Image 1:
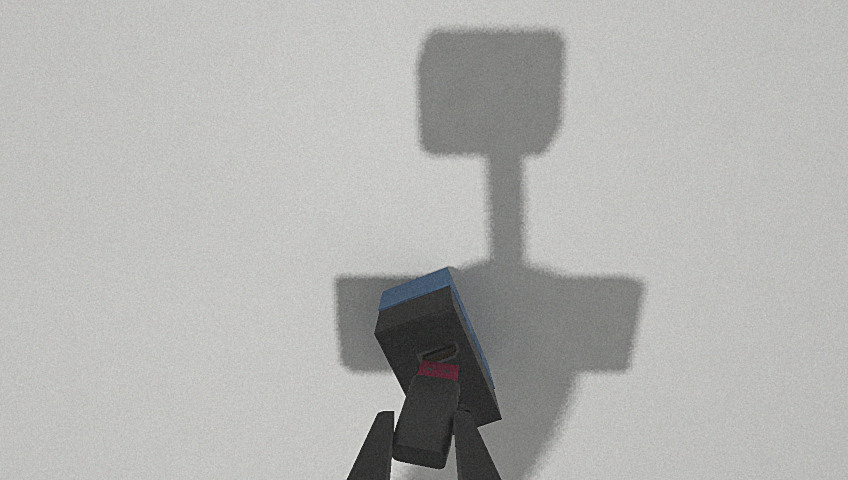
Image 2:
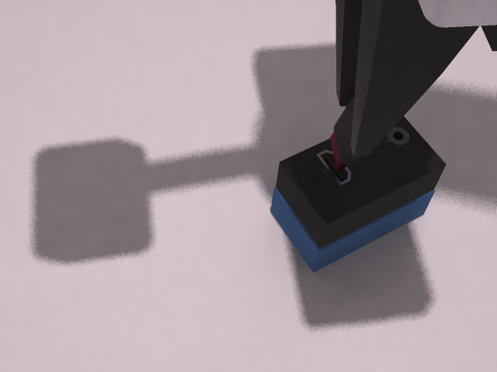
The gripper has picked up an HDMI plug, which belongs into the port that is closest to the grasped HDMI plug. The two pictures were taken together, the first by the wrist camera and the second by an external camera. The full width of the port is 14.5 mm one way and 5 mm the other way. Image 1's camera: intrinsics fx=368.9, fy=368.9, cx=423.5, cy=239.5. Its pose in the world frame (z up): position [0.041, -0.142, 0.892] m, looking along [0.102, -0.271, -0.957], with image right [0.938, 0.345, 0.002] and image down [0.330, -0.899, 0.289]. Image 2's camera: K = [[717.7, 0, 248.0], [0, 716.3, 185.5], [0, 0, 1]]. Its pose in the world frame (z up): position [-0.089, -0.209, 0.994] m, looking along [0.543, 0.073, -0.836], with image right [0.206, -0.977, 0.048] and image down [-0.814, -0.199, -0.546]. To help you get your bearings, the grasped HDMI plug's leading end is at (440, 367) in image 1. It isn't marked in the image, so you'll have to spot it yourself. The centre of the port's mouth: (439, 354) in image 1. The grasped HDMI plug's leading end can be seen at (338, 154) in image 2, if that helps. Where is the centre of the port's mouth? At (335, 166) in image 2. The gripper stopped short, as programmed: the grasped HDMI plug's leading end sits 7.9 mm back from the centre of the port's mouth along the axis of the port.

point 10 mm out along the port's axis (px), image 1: (440, 370)
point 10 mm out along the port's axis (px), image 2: (339, 151)
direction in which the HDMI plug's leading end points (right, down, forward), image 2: [-0.16, 0.36, 0.92]
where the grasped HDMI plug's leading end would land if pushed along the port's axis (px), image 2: (335, 165)
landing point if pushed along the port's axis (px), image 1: (439, 354)
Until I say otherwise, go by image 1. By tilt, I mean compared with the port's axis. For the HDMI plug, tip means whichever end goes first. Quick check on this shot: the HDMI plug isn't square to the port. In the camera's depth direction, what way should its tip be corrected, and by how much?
Away from the camera, 4°
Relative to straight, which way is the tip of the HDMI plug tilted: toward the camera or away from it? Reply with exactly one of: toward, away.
toward
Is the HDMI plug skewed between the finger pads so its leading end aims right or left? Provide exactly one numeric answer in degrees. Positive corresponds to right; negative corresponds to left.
12
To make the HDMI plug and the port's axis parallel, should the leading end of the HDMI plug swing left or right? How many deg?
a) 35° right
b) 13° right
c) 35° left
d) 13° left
d
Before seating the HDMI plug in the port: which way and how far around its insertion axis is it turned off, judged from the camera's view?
clockwise 22°
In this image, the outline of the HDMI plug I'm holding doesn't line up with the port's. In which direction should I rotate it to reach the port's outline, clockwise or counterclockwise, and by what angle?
Counterclockwise, 22°.
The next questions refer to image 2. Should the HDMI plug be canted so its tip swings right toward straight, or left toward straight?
Right
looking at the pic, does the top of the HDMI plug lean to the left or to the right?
right
